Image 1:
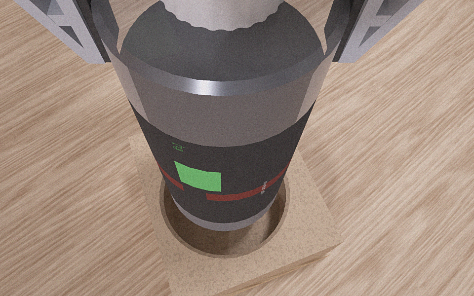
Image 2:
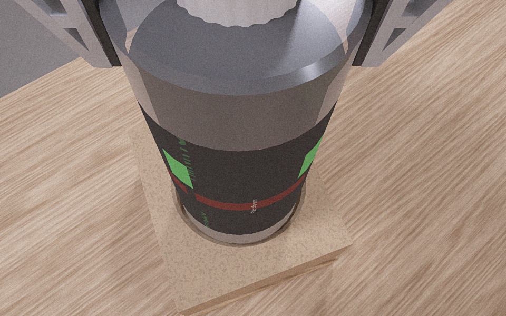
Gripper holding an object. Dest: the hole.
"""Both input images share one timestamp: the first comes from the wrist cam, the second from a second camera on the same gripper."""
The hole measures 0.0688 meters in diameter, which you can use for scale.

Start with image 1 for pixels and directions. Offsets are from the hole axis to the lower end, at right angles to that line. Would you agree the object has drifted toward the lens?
No
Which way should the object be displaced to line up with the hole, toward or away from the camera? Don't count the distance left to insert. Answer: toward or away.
toward
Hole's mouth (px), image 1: (224, 190)
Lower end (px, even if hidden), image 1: (224, 177)
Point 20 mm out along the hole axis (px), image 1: (223, 178)
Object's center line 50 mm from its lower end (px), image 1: (223, 135)
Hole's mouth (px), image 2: (239, 179)
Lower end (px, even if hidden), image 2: (239, 186)
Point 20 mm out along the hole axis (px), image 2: (240, 163)
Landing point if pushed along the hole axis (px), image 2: (239, 190)
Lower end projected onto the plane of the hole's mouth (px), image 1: (224, 180)
